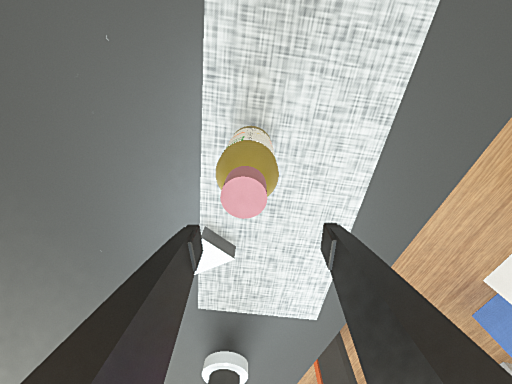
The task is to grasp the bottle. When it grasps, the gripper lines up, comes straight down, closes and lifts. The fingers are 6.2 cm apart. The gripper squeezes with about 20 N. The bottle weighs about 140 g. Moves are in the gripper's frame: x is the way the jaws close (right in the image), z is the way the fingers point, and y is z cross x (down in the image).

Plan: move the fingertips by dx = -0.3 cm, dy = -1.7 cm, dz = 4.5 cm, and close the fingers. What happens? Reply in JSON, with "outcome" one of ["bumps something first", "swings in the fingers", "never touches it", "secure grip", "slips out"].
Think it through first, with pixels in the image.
Open fingertips: [210, 176] and [302, 175]
Their height above the table: 10.9 cm
Way in: clear.
The fingers overlap it by 2.2 cm from their tips.
Width at the pads: 2.9 cm
Once gripped, the pads press on it head-on.
Weight: about 140 g
Center of mass: [248, 161], 0.6 cm horizontally from the middle of where it's gripped
The pads can hold that.
Answer: {"outcome": "secure grip"}
